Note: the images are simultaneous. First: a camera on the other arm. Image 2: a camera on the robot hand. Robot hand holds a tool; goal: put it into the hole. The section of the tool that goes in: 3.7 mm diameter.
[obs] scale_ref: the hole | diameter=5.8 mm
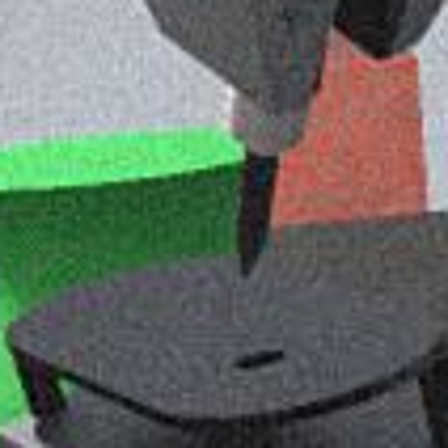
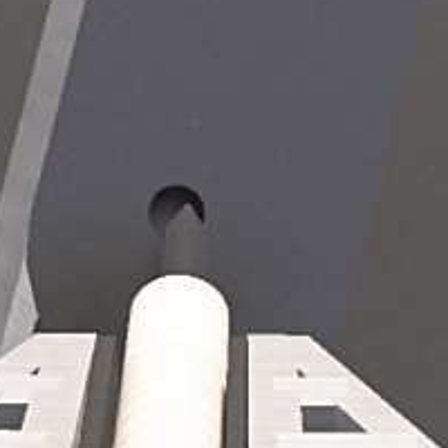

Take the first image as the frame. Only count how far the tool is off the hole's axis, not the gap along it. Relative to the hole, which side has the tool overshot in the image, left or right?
Right
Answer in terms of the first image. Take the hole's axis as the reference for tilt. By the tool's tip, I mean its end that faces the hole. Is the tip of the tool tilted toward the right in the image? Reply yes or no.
no
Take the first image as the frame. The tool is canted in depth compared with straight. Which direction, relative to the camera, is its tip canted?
Away from the camera
